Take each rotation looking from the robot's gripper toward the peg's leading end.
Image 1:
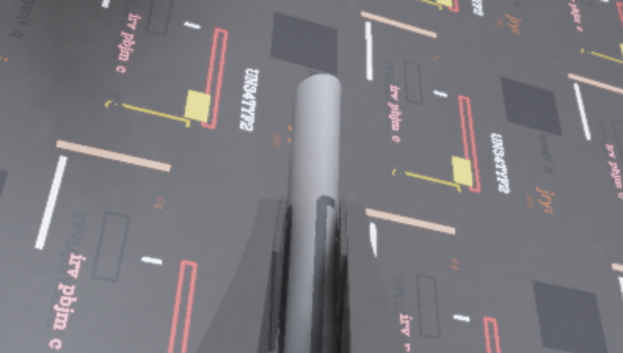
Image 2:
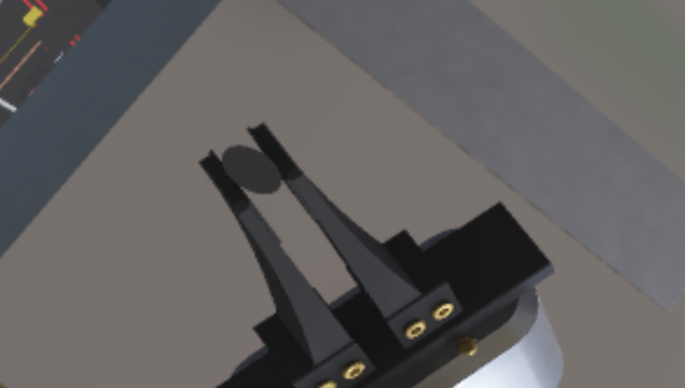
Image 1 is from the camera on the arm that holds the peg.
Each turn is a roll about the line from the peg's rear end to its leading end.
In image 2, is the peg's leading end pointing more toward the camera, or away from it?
Toward

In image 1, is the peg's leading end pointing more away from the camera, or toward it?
Away

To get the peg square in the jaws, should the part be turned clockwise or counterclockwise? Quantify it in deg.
Counterclockwise, 21°
